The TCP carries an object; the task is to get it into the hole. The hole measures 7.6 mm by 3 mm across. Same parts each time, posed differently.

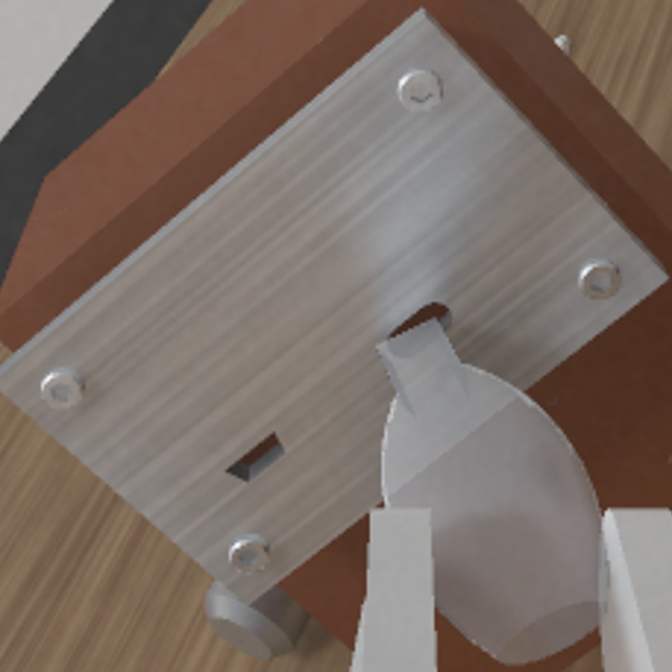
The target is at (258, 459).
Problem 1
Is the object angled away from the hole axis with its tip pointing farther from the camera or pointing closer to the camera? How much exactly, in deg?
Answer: Farther, 6°

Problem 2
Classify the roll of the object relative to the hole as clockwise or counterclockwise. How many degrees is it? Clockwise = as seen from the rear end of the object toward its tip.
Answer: Clockwise, 19°

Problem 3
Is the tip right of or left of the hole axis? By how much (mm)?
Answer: Right, 17.1 mm

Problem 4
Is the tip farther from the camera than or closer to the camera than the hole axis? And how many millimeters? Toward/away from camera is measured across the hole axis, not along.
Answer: Closer, 15.0 mm

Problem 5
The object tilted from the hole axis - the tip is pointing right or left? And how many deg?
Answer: Left, 8°

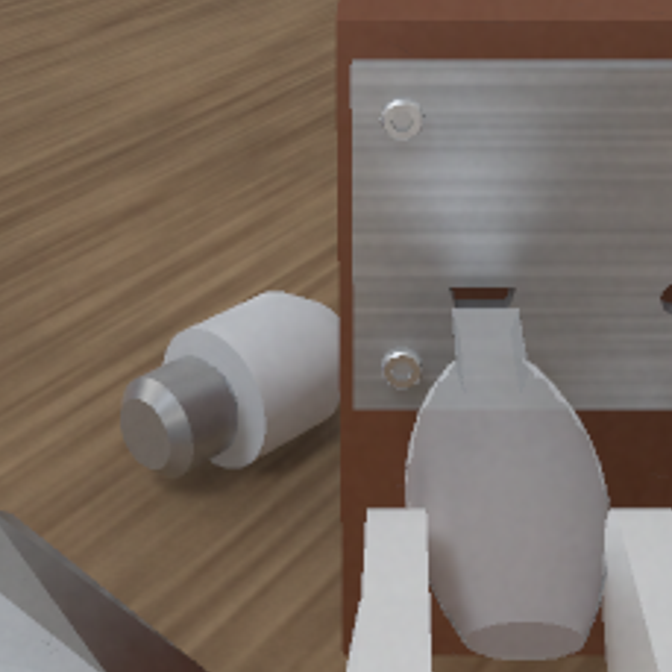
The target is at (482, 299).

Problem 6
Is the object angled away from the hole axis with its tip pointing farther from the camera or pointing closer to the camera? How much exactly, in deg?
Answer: 0°

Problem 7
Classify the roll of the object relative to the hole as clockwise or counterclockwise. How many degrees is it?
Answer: 0°

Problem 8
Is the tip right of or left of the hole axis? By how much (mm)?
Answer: 0.0 mm

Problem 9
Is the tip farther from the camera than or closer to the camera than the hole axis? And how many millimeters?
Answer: 0.0 mm

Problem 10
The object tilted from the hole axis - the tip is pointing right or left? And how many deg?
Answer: 0°

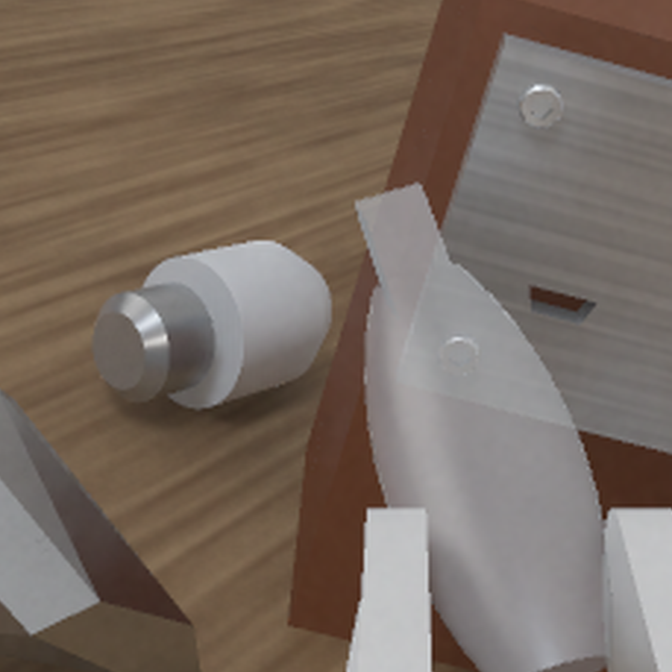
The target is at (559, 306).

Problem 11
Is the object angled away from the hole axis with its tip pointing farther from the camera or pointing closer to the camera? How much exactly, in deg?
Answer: Closer, 23°

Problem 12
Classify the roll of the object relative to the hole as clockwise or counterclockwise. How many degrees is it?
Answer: Counterclockwise, 28°

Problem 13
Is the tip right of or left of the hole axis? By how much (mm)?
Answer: Left, 16.6 mm

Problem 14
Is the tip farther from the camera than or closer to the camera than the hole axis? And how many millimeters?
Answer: Closer, 16.2 mm

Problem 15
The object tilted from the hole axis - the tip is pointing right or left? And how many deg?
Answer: Left, 11°

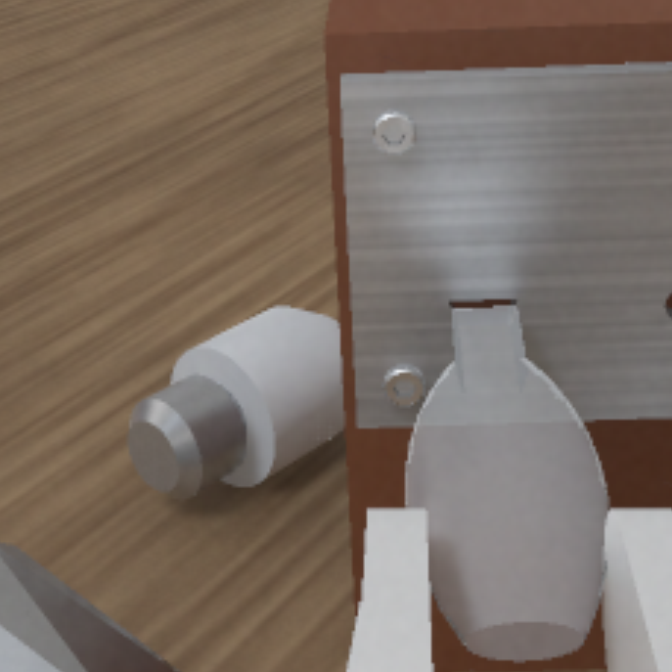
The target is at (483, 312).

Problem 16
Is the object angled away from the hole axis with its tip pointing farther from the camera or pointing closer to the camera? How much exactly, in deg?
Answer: 0°

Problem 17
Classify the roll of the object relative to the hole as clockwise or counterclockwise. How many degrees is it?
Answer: 0°

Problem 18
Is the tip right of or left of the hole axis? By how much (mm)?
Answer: 0.0 mm

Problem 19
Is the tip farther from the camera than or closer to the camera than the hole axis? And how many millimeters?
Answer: 0.0 mm

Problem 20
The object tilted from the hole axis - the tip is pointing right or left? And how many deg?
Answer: 0°

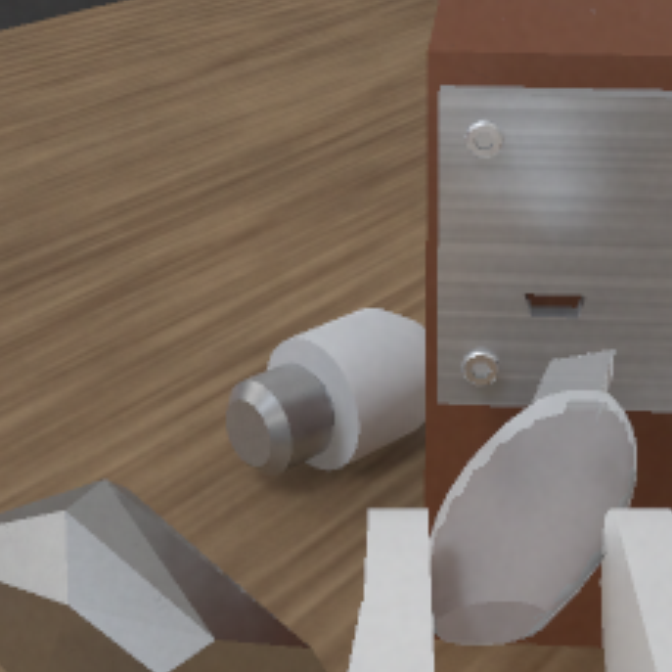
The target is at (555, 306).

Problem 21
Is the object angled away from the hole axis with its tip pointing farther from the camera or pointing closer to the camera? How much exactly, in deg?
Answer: Farther, 6°

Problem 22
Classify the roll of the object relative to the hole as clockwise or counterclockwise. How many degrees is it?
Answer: Counterclockwise, 17°

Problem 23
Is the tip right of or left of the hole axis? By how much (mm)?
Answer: Right, 3.0 mm

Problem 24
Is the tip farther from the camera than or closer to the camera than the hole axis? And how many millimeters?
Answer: Closer, 2.4 mm

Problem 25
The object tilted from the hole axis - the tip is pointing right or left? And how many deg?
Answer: Right, 10°

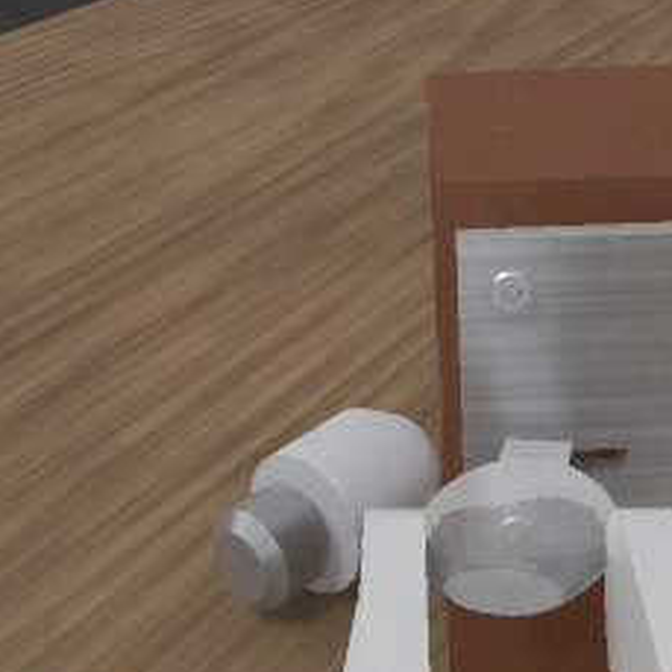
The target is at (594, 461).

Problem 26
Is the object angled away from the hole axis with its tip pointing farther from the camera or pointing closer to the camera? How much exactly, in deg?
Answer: Farther, 21°

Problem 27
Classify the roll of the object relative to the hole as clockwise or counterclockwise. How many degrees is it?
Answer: Clockwise, 2°

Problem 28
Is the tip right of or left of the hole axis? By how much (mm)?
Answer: Left, 5.8 mm

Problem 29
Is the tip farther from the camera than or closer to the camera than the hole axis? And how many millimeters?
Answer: Closer, 3.3 mm

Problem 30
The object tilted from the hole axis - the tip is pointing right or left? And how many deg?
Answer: Right, 4°

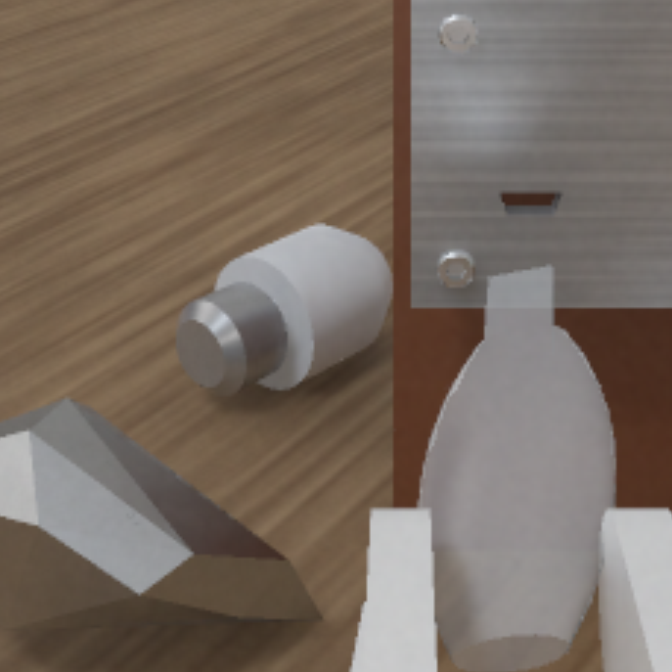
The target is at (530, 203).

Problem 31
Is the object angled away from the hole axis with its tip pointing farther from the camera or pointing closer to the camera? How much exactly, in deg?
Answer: Closer, 5°

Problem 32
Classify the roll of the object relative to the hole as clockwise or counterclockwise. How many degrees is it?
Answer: Counterclockwise, 16°

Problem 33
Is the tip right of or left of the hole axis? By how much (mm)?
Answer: Left, 2.5 mm

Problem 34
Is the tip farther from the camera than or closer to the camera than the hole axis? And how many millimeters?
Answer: Farther, 0.1 mm

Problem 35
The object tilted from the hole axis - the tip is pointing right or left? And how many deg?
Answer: Right, 7°
